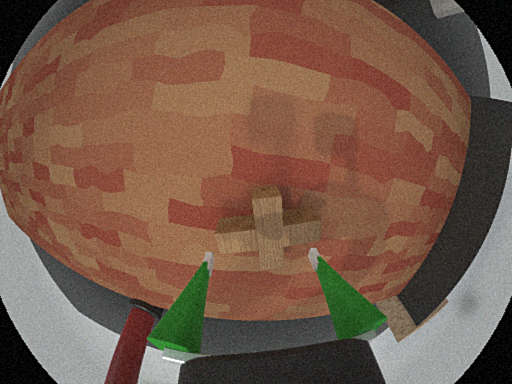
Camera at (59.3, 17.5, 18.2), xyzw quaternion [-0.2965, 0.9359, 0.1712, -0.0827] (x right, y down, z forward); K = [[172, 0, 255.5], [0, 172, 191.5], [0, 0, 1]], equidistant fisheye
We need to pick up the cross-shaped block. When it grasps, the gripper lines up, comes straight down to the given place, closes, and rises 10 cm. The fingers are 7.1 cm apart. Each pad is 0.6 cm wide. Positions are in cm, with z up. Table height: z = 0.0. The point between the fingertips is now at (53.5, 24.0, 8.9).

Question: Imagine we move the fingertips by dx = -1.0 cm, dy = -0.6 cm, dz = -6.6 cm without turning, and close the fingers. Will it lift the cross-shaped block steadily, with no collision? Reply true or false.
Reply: true
